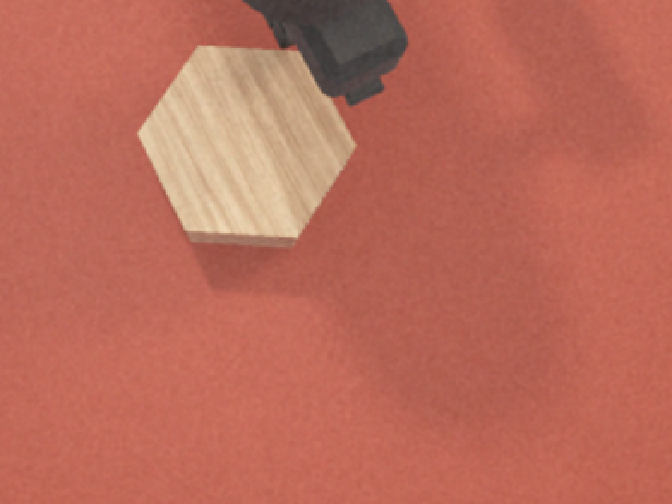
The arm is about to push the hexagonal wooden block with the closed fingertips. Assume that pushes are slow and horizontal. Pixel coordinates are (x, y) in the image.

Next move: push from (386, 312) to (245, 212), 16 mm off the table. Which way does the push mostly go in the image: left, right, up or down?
left

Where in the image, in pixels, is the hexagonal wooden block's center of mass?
(246, 149)

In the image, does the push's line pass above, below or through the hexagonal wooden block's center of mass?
Below it

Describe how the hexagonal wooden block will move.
It slides, and turns clockwise by about 25° (seen from above).
